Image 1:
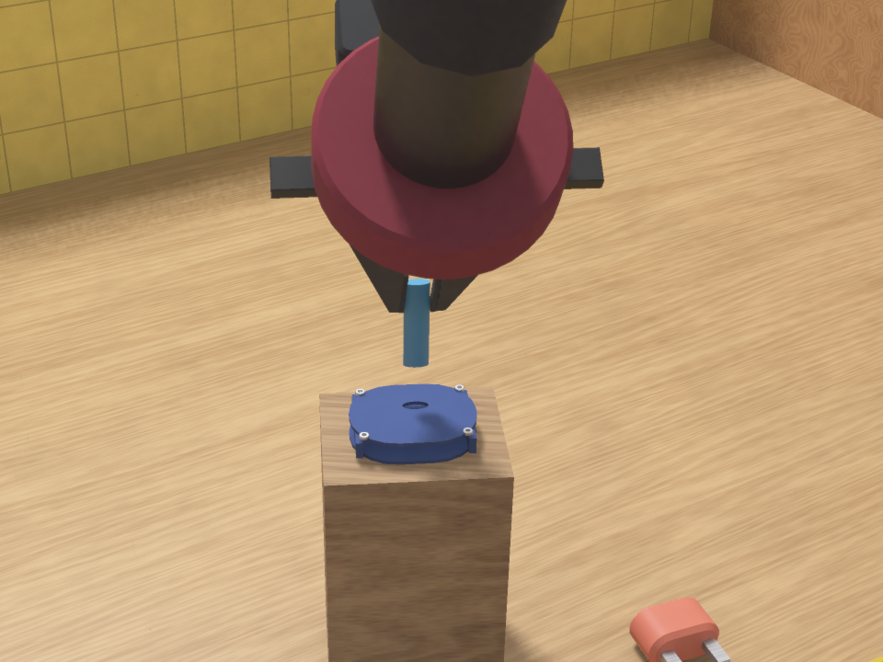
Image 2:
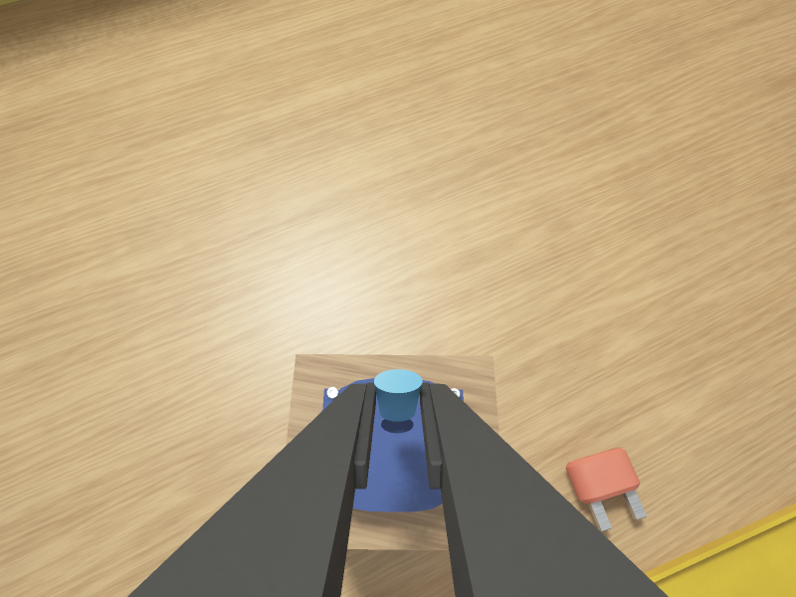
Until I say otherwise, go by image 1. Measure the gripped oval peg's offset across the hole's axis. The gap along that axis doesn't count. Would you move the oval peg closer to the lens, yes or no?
Yes
